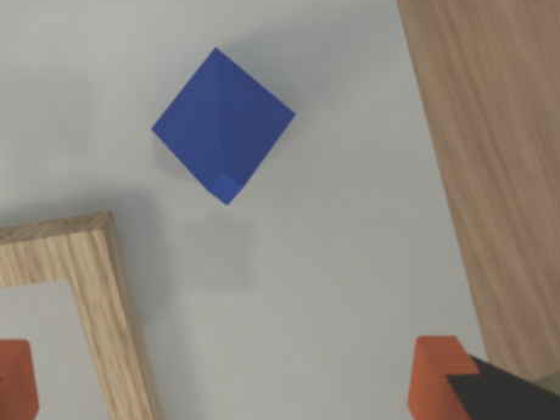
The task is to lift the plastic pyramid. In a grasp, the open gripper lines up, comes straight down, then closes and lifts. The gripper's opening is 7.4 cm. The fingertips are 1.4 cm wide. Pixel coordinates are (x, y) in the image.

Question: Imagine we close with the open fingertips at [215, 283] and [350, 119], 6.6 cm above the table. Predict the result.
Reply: The fingers miss it, and close on air.
